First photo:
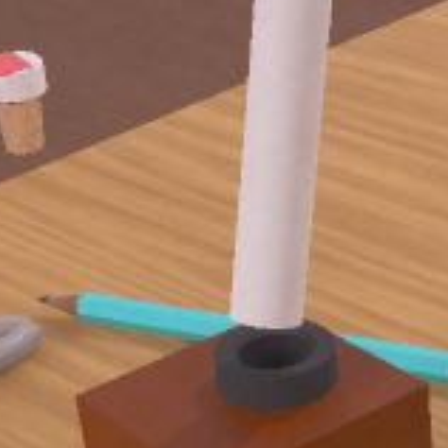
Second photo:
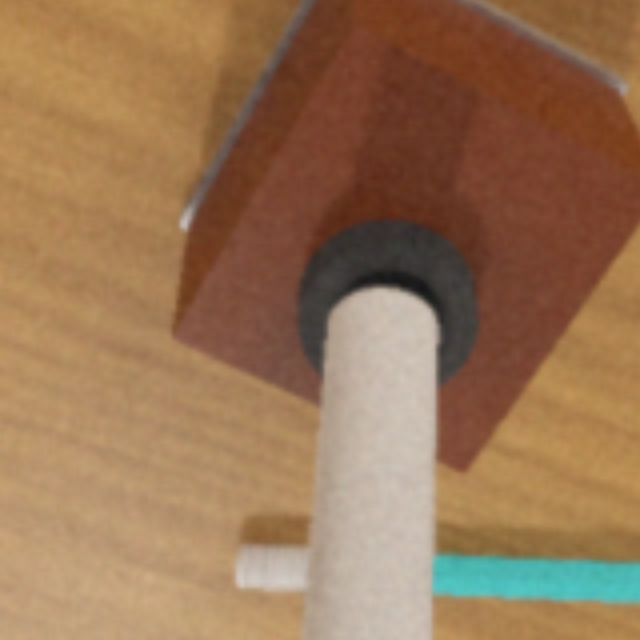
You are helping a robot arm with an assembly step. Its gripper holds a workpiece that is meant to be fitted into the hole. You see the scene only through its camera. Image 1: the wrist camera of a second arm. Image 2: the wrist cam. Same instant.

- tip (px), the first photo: (266, 318)
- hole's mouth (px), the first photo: (274, 347)
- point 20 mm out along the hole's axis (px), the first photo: (263, 249)
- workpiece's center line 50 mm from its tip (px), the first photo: (290, 34)
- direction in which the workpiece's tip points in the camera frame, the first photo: [-0.11, 0.93, 0.35]
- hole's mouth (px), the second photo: (388, 324)
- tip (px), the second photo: (382, 327)
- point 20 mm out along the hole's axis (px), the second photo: (396, 408)
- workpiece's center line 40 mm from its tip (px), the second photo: (368, 606)
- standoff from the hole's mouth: 8.2 mm
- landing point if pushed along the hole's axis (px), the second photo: (380, 295)
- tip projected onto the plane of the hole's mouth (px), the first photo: (270, 358)
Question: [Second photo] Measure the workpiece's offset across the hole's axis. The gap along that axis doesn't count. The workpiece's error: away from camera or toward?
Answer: Toward the camera.
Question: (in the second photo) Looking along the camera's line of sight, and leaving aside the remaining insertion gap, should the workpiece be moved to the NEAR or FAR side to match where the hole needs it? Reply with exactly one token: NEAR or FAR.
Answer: FAR
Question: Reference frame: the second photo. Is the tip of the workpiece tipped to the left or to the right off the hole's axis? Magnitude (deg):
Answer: right, 6°
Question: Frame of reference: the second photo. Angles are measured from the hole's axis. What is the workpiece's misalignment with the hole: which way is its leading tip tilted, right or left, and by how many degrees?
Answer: Right, 6 degrees
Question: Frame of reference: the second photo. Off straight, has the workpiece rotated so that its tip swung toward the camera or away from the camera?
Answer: Toward the camera
